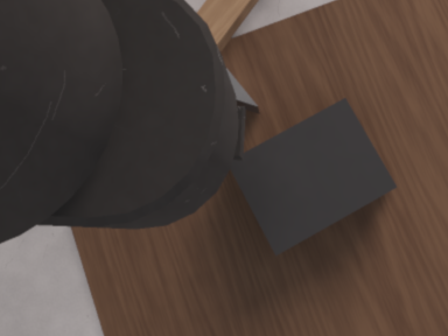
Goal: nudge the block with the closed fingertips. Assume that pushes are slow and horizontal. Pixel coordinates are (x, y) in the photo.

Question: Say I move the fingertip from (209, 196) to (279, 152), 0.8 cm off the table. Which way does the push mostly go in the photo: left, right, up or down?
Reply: right

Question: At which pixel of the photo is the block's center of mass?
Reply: (310, 177)

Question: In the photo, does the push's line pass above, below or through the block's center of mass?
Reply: Above it

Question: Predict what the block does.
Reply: It slides, and turns clockwise by about 30° (seen from above).
